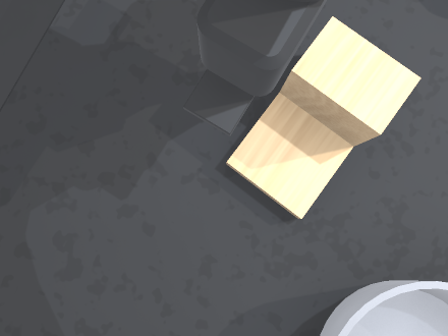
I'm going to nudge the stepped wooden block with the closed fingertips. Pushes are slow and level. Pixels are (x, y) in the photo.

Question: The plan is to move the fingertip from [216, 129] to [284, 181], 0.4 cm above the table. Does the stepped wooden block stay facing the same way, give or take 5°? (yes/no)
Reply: no

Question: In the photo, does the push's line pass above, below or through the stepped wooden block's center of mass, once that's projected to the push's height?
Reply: Below it

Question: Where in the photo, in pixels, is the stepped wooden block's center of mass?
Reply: [327, 105]

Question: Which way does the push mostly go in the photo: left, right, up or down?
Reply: right
